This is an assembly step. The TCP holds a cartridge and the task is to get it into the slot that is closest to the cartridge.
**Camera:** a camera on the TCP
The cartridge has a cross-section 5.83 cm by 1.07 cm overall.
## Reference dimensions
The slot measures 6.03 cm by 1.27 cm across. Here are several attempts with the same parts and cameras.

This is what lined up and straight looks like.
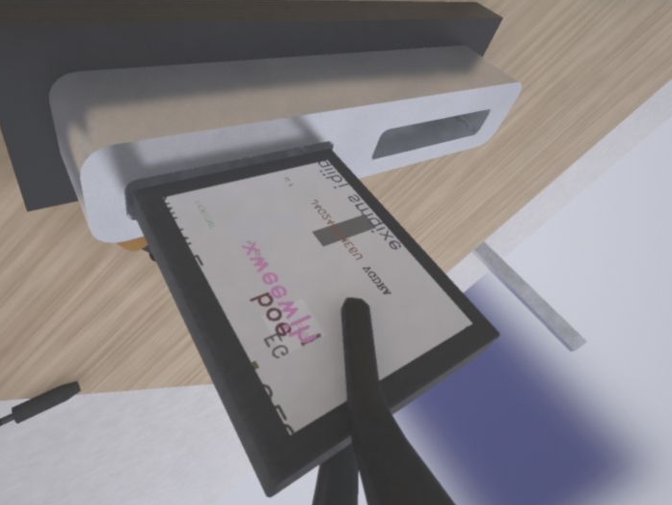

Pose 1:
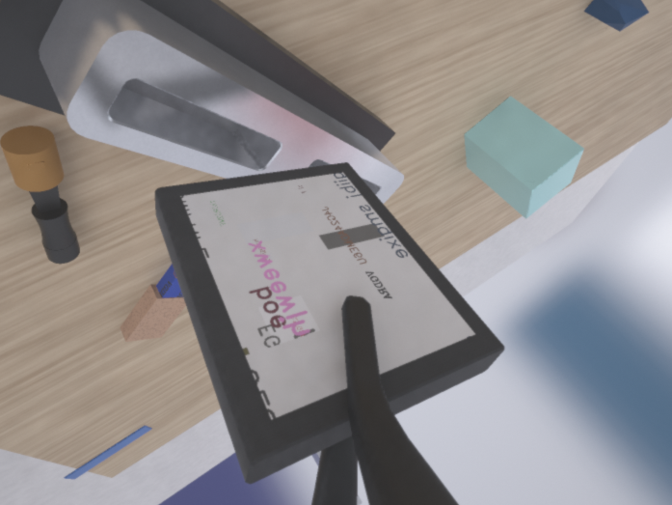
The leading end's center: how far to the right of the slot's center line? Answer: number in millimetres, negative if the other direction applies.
+2.8
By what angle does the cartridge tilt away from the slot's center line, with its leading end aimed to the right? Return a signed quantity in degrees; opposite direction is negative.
+4
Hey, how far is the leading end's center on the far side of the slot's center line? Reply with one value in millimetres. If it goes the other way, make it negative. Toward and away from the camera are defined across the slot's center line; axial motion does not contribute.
+4.8

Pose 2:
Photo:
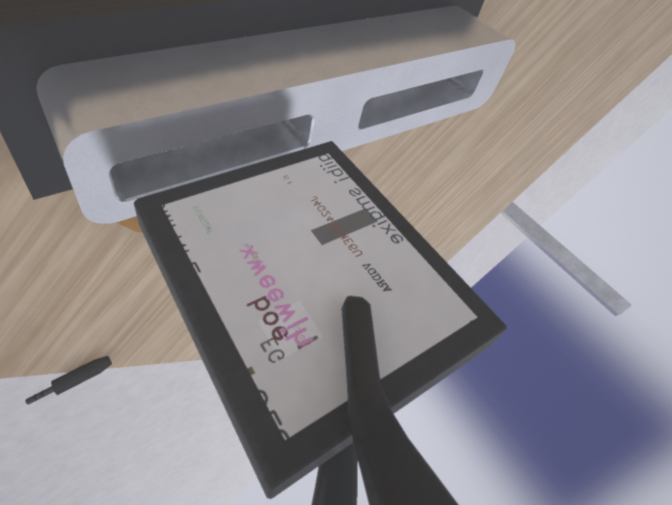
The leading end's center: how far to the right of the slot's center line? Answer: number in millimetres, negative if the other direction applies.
+0.7
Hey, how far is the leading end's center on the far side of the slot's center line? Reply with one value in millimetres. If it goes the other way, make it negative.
+0.3

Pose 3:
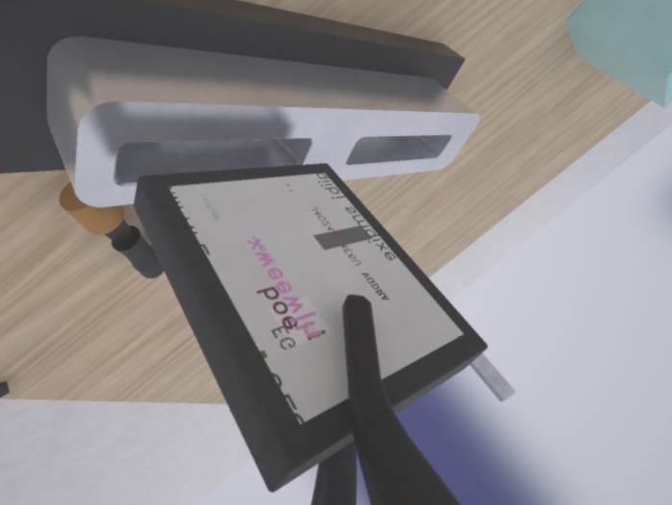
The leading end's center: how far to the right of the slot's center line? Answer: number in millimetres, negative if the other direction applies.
-0.1
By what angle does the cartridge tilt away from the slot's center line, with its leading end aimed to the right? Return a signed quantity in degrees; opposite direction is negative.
0
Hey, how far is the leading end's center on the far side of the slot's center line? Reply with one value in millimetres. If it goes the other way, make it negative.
+0.2

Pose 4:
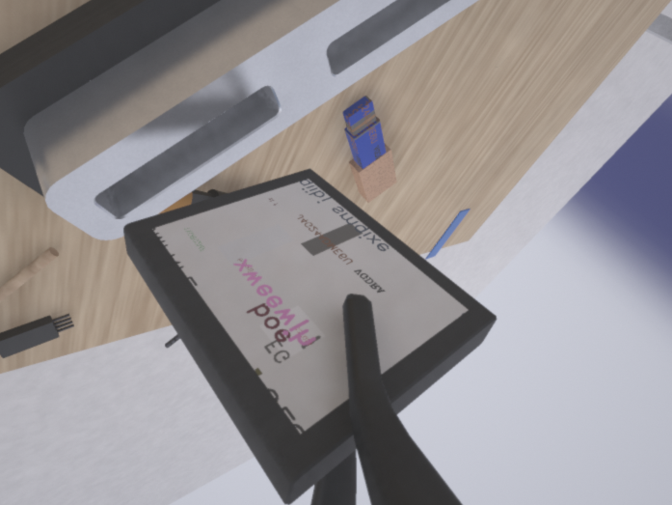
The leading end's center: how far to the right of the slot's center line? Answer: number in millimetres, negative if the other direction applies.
+0.5
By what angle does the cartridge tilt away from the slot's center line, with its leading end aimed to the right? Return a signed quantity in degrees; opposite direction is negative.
-8
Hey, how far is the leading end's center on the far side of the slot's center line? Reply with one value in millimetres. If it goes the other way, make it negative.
+3.9

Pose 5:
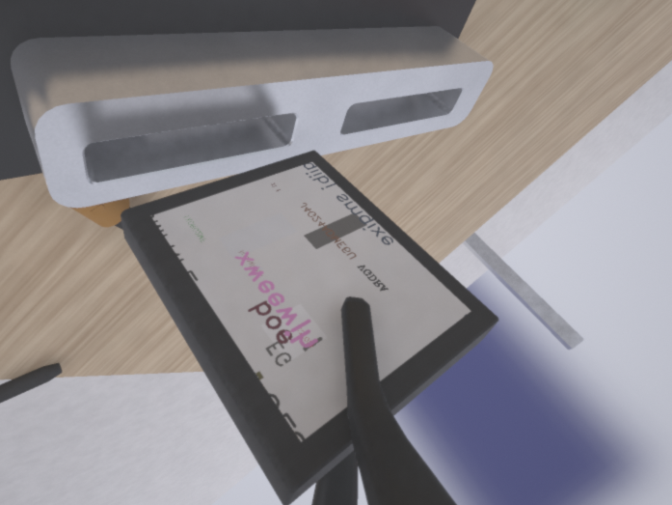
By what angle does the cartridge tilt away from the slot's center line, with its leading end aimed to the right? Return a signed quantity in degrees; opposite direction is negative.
-5
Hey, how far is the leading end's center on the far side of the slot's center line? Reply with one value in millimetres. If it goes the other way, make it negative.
+5.1

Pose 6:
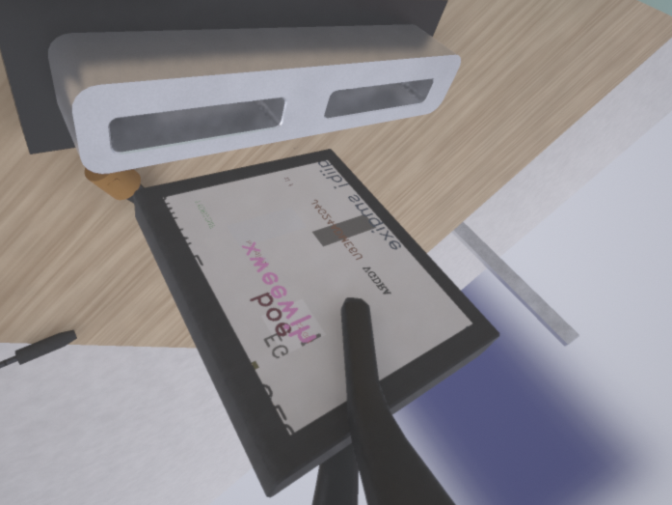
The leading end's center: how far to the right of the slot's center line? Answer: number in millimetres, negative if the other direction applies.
-0.7
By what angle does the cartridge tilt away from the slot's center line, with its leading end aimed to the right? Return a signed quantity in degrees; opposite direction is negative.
0
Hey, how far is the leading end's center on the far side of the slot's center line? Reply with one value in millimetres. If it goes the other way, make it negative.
-8.8

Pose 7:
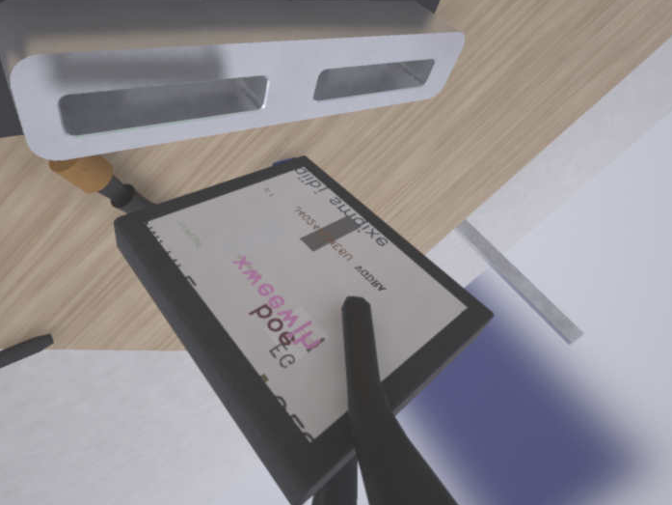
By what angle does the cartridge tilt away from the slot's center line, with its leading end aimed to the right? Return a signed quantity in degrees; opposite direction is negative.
-8
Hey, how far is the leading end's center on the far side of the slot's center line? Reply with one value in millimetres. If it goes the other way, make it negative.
+8.2
